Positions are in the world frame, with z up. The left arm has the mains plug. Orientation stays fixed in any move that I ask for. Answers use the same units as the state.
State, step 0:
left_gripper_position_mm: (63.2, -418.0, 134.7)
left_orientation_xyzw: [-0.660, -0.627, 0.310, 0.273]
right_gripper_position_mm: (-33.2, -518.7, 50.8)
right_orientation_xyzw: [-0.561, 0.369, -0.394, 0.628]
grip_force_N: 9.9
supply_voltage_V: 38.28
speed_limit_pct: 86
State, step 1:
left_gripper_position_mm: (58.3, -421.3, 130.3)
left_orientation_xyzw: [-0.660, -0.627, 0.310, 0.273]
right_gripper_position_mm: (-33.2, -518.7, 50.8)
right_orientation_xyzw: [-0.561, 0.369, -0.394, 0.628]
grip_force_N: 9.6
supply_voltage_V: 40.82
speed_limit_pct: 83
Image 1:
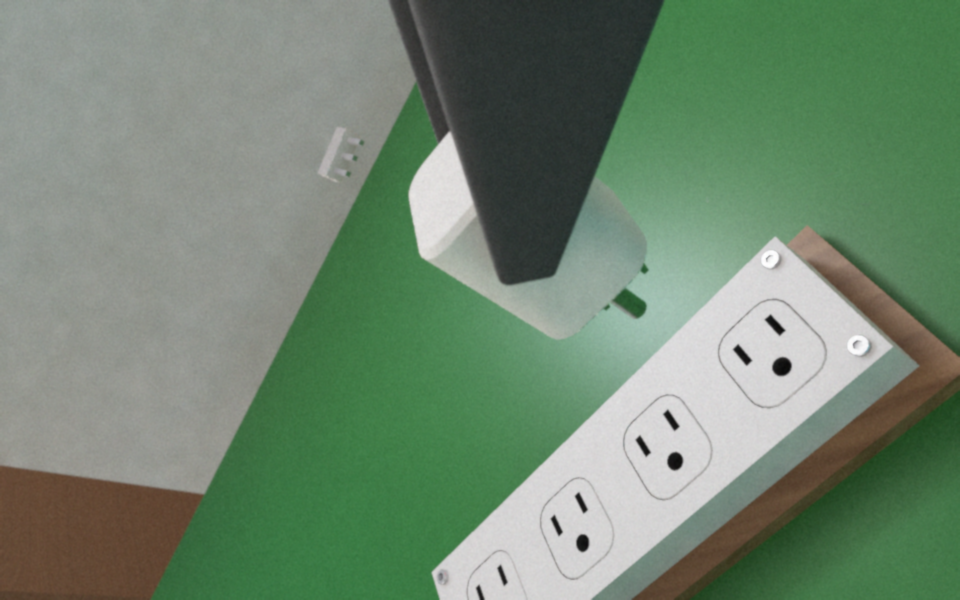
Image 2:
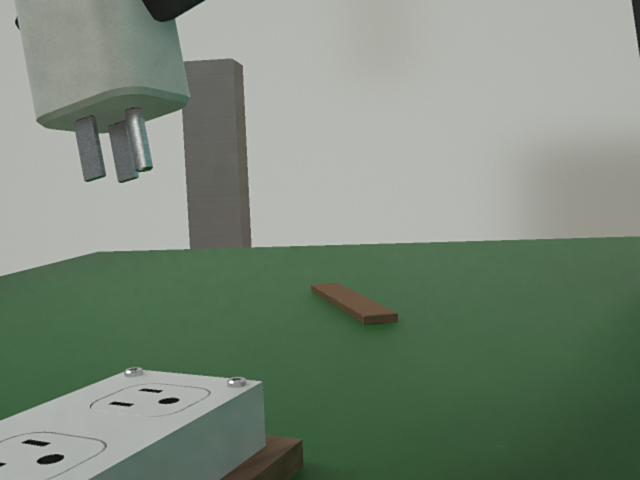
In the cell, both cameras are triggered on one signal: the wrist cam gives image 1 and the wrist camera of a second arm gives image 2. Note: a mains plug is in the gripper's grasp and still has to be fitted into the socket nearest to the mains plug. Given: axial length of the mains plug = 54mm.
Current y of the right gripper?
-518.7 mm
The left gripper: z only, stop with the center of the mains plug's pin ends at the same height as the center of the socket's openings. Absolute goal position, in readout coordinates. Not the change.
(58.3, -421.3, 68.8)
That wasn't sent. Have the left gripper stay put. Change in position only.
(0.0, 0.0, 0.0)
